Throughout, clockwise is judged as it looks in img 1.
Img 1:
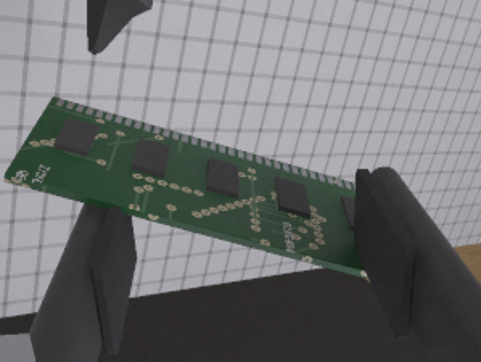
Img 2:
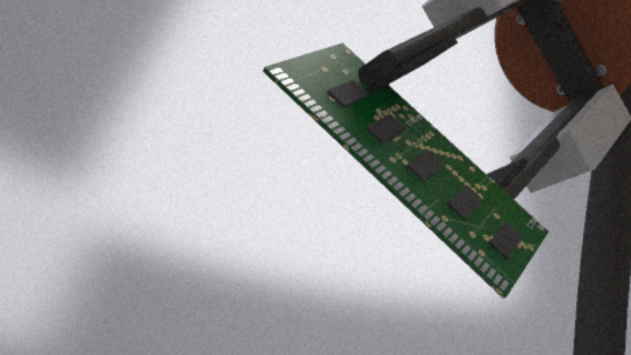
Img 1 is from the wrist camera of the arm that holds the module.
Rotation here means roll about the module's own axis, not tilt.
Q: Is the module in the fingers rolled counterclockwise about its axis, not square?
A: No
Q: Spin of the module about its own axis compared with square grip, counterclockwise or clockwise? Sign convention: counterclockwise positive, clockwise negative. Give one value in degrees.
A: -21
